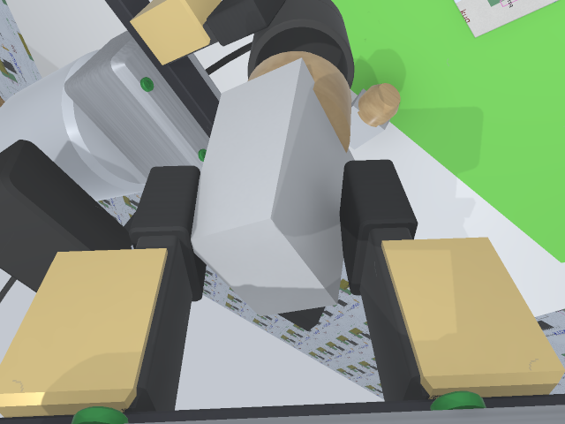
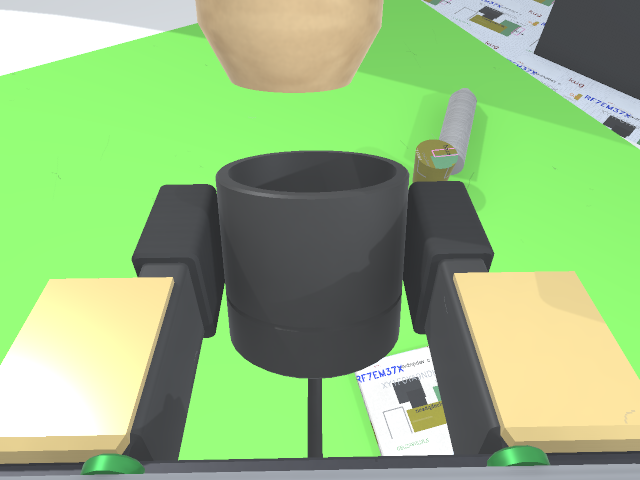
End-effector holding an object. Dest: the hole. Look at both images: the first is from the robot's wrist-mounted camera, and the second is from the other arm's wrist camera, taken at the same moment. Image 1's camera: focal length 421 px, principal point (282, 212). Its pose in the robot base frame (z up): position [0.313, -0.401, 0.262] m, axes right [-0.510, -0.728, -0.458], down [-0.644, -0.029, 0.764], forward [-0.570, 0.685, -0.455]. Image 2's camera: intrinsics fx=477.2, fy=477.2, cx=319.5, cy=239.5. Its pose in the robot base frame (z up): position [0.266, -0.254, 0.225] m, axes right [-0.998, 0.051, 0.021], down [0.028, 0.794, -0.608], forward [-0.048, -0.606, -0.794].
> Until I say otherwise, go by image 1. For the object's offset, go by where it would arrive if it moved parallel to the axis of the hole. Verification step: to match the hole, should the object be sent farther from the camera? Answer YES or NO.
YES

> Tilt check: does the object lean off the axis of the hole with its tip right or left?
right

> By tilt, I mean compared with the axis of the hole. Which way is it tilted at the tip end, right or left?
right

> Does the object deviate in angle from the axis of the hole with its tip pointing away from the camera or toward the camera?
toward

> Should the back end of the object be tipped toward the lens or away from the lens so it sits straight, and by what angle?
Toward the lens, 5.0°

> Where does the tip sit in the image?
(300, 85)

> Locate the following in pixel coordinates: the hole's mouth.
(300, 75)

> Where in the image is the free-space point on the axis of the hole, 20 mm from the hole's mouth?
(301, 106)

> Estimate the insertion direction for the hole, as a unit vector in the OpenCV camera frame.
[0.02, -0.67, 0.74]

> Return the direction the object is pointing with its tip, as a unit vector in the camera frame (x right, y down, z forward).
[0.13, -0.73, 0.67]

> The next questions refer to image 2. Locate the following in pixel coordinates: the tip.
(290, 79)

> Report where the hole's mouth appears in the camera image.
(312, 168)

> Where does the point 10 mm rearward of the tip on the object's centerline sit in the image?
(290, 12)

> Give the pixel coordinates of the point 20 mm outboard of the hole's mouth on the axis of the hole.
(310, 45)

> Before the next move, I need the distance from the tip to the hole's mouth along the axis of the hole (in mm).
15 mm

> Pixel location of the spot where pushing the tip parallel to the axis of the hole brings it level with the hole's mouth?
(293, 167)

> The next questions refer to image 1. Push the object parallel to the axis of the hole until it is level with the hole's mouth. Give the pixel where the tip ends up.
(300, 63)
